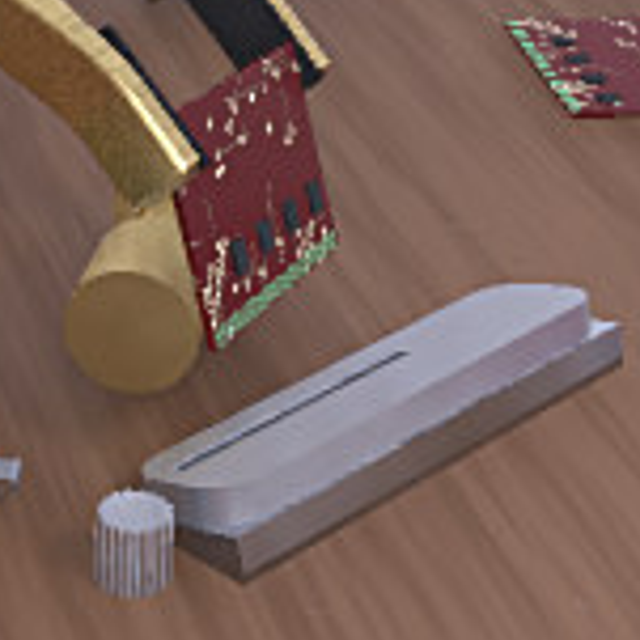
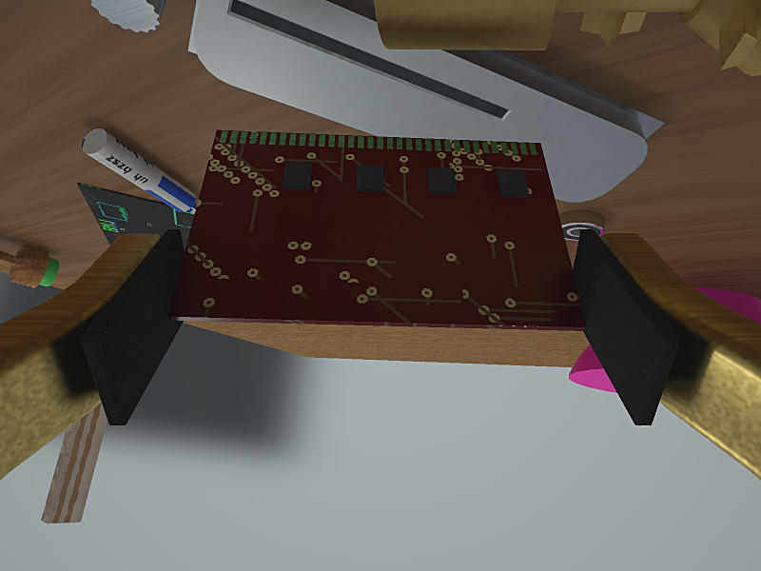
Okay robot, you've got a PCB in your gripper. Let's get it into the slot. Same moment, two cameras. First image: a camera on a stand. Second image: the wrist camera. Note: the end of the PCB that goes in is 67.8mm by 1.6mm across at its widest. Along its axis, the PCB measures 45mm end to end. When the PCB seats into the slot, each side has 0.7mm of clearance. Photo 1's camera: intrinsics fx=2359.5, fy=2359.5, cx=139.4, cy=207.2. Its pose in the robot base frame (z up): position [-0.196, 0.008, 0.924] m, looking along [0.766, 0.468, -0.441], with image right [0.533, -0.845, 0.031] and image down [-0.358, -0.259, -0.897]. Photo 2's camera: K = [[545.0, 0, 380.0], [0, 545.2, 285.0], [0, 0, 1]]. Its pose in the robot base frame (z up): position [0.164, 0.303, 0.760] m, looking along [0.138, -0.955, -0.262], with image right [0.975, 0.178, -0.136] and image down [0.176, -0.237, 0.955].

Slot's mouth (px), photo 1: (297, 405)
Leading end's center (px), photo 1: (278, 296)
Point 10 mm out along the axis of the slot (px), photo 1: (288, 359)
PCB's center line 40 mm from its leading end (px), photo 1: (233, 104)
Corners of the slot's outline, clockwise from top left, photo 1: (172, 467), (399, 348), (411, 350), (183, 469)
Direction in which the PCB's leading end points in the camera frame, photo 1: [0.23, 0.95, 0.20]
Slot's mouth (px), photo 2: (381, 66)
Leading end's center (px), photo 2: (380, 138)
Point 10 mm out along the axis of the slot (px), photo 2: (380, 95)
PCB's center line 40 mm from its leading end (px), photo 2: (380, 297)
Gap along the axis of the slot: 23.4 mm
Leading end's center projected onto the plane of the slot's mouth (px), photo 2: (381, 67)
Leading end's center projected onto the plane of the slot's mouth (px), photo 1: (298, 405)
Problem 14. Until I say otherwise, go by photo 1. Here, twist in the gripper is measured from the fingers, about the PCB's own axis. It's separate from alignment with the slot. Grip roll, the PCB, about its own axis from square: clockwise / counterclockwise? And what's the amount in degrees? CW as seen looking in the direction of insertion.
Clockwise, 3°
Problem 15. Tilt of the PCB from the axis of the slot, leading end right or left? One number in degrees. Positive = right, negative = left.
3
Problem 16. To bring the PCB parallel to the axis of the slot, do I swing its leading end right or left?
Left
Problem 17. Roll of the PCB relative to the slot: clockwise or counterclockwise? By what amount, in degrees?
Counterclockwise, 21°
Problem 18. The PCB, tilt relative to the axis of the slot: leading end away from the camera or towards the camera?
Towards
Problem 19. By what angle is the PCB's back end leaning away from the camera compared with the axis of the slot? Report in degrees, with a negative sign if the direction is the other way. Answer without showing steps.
2
